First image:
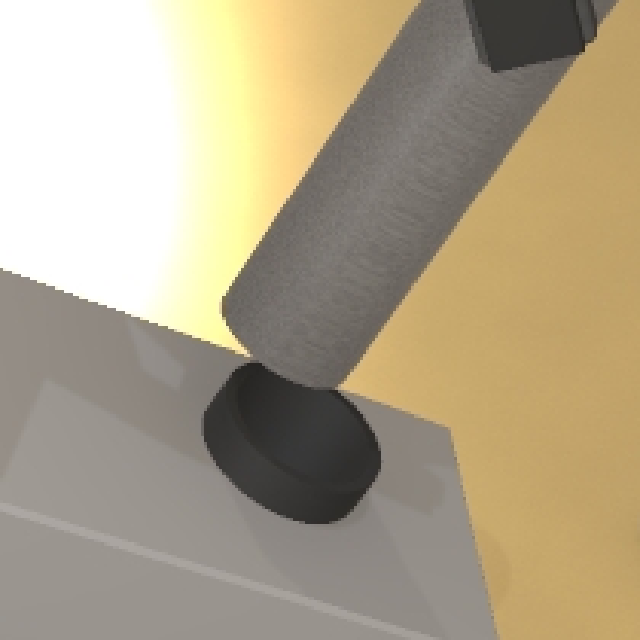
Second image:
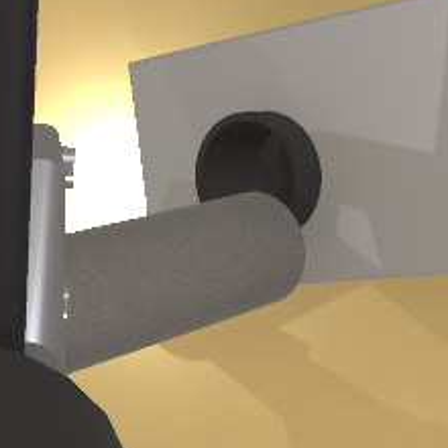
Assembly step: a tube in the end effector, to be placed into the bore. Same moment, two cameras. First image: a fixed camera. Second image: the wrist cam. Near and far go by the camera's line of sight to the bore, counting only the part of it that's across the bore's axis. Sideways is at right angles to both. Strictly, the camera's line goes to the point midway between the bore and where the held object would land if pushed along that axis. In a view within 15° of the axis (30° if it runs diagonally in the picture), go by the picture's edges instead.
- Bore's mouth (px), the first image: [304, 425]
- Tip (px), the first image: [285, 337]
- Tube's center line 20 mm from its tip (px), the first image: [359, 229]
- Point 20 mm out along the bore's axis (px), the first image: [378, 322]
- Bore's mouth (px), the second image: [246, 177]
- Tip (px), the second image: [258, 248]
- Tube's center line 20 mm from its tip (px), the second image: [187, 268]
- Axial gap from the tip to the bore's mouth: 4 mm
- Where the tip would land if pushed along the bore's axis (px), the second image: [270, 245]
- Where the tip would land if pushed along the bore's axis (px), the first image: [272, 355]
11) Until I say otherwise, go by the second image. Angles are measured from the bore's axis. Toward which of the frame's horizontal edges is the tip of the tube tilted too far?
Toward the top edge
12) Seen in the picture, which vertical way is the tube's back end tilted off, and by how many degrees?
Down, 4°
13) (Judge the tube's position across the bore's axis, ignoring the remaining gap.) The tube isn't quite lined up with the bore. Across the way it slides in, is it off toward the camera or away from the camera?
toward
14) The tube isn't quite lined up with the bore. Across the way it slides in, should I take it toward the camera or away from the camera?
away
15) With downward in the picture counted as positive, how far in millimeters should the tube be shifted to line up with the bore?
-13 mm
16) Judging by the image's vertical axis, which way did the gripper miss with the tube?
Down
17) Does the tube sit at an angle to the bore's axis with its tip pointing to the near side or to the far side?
Near side
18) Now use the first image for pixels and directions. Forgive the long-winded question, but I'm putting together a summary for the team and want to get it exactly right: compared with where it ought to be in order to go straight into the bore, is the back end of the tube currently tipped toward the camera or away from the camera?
Away
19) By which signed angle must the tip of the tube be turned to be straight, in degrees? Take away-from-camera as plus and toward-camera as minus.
+4°
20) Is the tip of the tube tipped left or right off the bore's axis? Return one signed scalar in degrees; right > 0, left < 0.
0
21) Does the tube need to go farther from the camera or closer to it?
Closer to the camera, by 10 mm.
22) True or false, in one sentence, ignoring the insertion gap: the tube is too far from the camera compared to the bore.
True, it is too far from the camera.
